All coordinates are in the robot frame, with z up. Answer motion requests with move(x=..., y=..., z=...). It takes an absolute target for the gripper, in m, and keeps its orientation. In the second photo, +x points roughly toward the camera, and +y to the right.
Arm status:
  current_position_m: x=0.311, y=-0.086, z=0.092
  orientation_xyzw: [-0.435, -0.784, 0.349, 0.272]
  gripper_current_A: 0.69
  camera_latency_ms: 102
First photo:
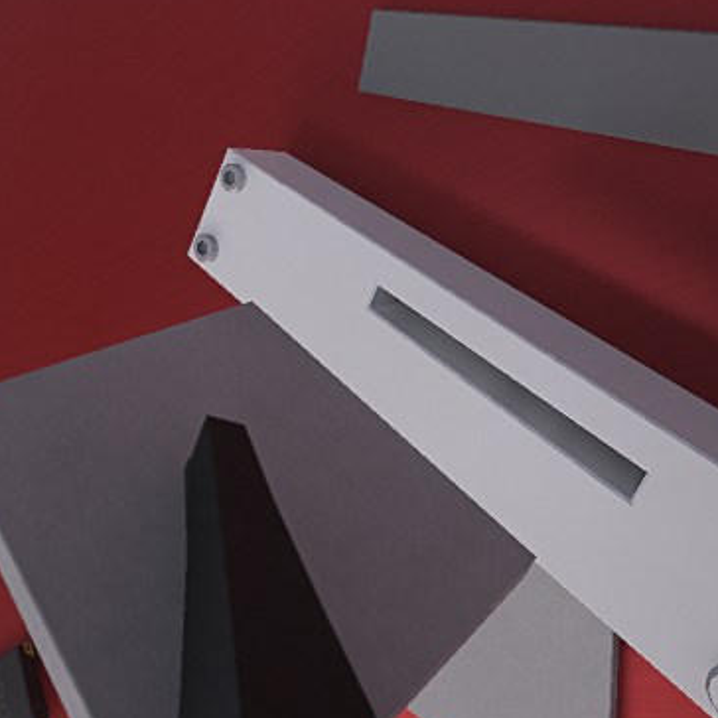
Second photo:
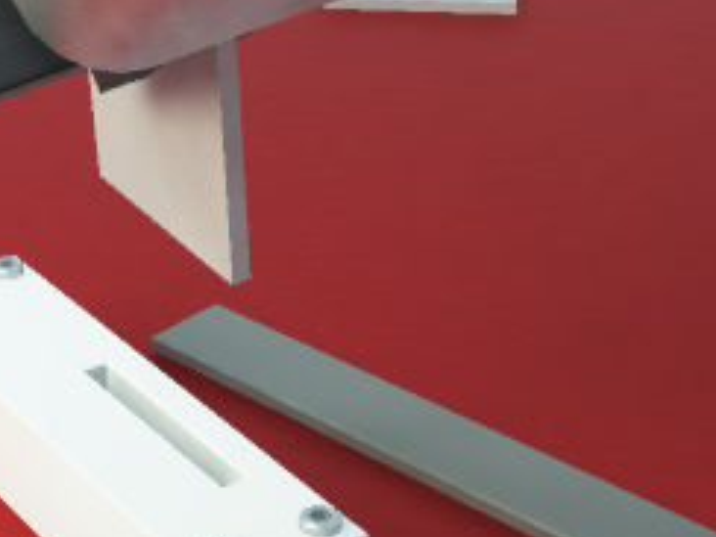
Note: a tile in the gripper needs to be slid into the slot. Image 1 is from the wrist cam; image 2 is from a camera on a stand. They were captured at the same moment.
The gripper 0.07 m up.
move(x=0.311, y=-0.086, z=0.162)
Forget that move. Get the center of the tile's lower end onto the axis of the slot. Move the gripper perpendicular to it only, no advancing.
move(x=0.311, y=-0.087, z=0.092)
